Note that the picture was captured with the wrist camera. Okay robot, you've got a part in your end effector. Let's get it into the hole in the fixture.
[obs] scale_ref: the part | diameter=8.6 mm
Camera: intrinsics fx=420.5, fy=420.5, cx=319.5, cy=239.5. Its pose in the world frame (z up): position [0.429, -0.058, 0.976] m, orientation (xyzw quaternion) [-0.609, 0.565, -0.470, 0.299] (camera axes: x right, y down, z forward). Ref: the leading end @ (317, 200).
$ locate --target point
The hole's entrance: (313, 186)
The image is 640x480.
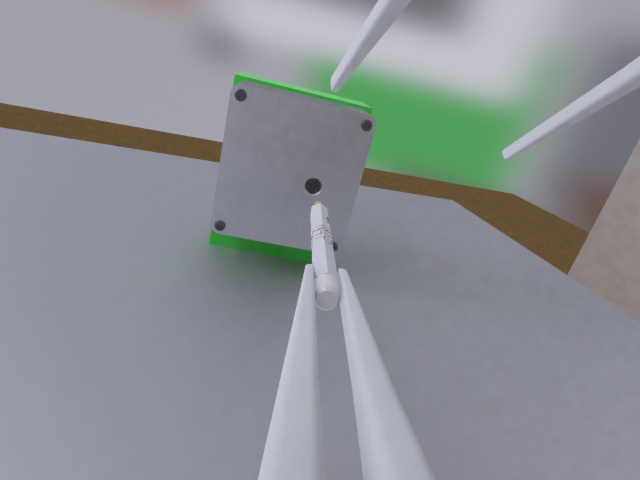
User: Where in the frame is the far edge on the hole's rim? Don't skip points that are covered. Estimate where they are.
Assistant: (315, 194)
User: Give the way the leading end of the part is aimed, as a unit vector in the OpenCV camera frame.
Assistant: [-0.03, -0.40, 0.92]
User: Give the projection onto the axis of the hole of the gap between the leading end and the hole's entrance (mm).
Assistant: 24
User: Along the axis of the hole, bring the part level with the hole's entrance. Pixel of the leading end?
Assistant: (314, 186)
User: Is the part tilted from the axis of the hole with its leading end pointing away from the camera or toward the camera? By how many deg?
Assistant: 1.3° away
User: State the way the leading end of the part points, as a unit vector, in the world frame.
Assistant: [1.00, -0.05, 0.00]
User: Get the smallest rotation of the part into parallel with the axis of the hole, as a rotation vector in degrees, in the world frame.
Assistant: [0, 0, 3]
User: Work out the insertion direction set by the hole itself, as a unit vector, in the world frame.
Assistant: [1.00, 0.00, 0.00]
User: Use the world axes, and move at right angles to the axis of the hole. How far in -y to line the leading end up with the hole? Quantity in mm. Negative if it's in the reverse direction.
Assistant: -1
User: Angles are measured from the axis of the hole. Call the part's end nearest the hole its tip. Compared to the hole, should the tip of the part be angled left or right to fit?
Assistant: Left.
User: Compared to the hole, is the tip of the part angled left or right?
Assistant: Right.
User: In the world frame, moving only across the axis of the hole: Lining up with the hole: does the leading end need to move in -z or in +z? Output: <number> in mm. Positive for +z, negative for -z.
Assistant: 0
